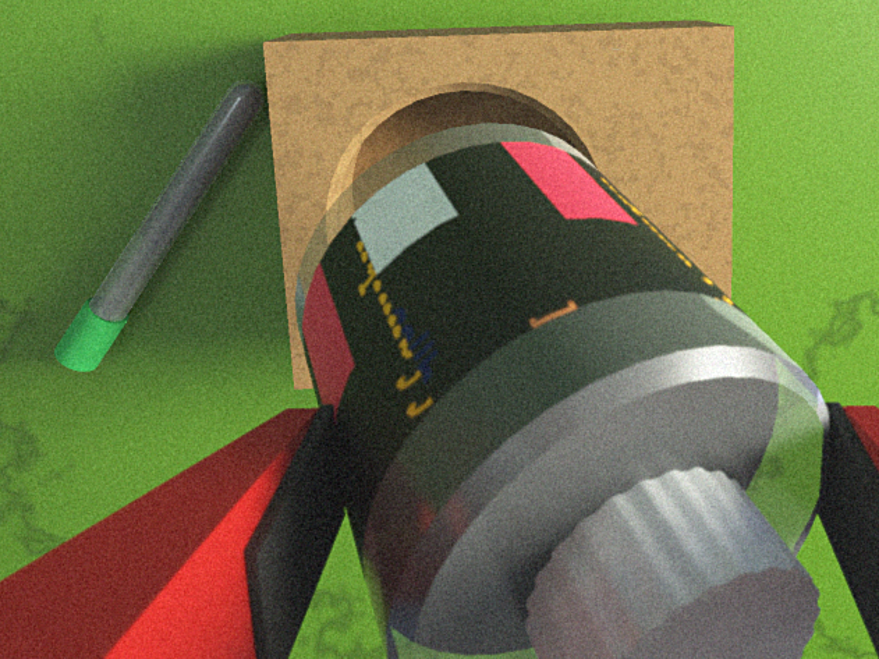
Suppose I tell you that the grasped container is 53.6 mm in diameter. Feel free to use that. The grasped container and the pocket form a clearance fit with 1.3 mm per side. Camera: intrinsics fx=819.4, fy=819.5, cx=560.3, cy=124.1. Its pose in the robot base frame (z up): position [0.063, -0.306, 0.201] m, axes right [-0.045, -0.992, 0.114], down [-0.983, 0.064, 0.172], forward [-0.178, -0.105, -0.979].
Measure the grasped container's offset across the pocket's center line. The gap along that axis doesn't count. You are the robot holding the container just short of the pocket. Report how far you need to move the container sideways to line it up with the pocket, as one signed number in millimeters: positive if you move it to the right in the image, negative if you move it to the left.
+1.0 mm

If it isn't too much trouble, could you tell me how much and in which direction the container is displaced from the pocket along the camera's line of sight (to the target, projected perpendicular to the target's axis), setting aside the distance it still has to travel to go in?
5.0 mm toward the camera

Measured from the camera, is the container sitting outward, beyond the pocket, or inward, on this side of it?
Inward

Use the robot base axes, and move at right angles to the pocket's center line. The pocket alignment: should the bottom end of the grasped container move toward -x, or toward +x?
-x

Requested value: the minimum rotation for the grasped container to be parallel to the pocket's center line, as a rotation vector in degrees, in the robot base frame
[-18, 16, 0]

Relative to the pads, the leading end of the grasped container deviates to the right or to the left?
left

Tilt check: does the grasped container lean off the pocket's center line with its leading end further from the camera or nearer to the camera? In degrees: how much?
nearer, 15.4°
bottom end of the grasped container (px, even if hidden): [463, 268]
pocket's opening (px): [468, 220]
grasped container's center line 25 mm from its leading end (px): [522, 367]
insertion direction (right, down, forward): [-0.11, -0.17, 0.98]
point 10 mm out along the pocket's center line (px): [468, 234]
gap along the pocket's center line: 44.0 mm
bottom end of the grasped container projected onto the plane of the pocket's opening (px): [464, 198]
